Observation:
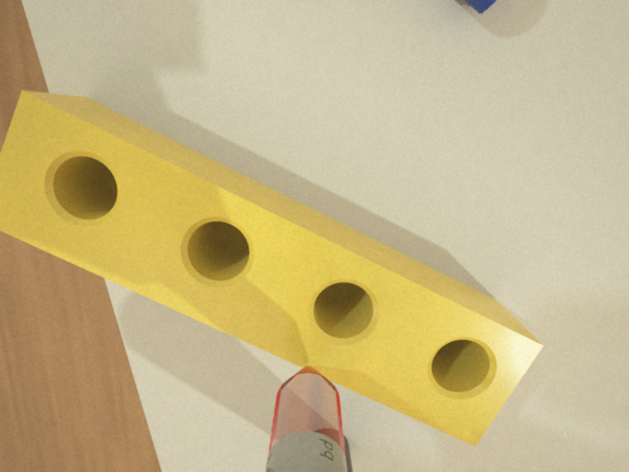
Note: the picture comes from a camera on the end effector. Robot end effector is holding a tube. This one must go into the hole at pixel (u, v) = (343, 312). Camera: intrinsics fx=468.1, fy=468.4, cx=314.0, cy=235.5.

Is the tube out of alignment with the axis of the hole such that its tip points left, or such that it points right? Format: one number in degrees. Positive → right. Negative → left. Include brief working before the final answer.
Tip at (308, 372)
30 mm back along its center line: (306, 455)
If it were straight, that would be at (306, 455)
The difference has a component of 0.0 px right
At about 5.35 px/mm, that's 0.0 / 5.35 = 0.0 mm
Its rear end leans asin(0.0 / 30) = 0° that way
Answer: 0

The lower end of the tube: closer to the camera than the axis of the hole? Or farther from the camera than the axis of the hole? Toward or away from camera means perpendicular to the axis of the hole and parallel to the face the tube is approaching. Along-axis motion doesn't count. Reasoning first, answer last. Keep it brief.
Tip at (308, 372), hole at (343, 312)
Gap along the axis ≈ 3.0 mm
Pushed straight in, it lands at (308, 366)
Its miss has a component of 51.5 px farther from the camera
Scale that way ≈ 3.65 px/mm
Offset = 51.5 / 3.65 = 14.1 mm
Answer: Farther

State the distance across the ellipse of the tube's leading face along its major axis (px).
14

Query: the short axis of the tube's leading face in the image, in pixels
13

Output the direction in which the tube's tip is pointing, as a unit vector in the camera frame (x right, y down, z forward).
[0.00, -0.24, 0.97]

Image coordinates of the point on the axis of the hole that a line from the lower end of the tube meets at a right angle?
(344, 317)
